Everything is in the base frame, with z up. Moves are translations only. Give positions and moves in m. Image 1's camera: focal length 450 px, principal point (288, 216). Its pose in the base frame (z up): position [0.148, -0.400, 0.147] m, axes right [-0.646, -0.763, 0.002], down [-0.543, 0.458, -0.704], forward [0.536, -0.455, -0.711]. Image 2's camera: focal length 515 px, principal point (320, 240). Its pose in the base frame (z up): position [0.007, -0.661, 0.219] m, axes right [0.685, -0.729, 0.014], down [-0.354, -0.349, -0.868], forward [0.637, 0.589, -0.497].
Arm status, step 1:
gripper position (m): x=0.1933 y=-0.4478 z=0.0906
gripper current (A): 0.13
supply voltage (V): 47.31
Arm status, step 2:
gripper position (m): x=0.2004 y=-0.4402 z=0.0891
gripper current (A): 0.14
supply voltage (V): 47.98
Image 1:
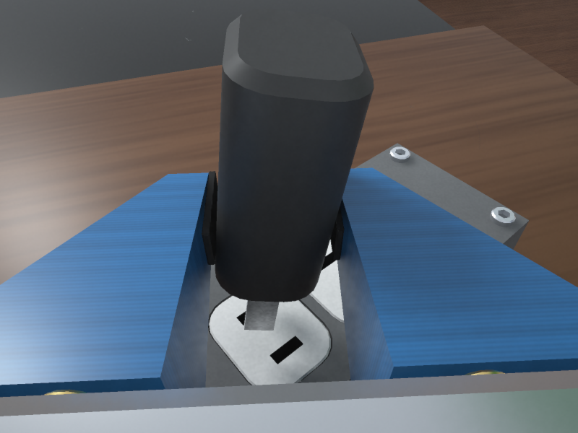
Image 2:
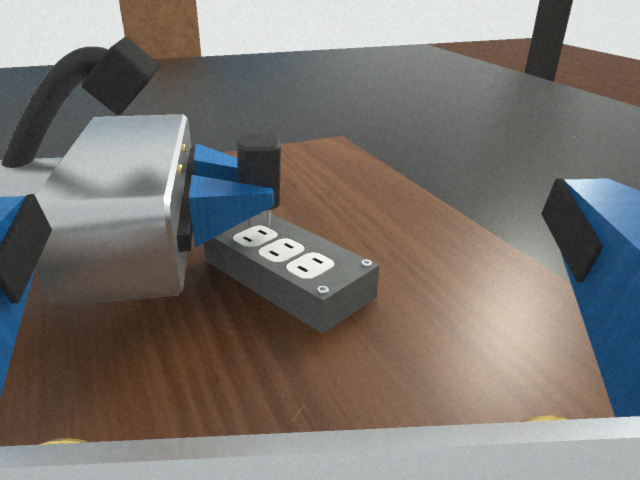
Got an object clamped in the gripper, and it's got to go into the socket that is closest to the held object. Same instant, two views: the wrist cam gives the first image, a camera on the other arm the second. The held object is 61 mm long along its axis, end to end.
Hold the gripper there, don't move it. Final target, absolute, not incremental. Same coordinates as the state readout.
x=0.2004 y=-0.4402 z=0.0891
